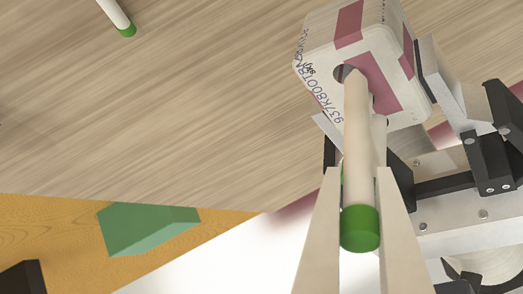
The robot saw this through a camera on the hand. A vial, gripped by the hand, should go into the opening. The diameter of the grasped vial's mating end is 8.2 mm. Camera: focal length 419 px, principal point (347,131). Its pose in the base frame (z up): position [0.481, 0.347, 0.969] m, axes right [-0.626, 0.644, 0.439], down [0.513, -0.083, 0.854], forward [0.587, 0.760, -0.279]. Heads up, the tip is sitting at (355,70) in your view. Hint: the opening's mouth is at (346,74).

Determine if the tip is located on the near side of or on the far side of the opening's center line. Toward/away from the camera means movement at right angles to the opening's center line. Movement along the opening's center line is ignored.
near side
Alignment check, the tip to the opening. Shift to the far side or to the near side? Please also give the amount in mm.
2.6 mm to the far side
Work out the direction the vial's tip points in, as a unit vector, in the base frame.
[0.09, 0.62, -0.78]
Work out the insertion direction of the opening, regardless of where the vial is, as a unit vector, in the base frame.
[0.00, 0.64, -0.76]
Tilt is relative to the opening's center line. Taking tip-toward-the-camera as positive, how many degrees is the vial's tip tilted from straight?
-3 degrees
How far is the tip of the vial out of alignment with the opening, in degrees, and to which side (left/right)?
4 degrees, left
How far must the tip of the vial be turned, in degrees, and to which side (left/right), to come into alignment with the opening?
4 degrees, right
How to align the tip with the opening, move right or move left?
left
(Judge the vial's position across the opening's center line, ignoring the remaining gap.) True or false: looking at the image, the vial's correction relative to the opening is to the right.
False
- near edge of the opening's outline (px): (347,63)
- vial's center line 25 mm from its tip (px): (356,115)
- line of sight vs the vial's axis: 34°
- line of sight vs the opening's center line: 38°
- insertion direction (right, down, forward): [0.08, -0.71, 0.70]
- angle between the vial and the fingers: 0°
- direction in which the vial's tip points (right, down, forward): [0.00, -0.67, 0.74]
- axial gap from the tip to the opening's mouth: 0.7 mm
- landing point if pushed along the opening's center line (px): (355,69)
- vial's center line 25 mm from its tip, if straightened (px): (350,118)
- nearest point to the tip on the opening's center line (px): (345,75)
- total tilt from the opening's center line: 5°
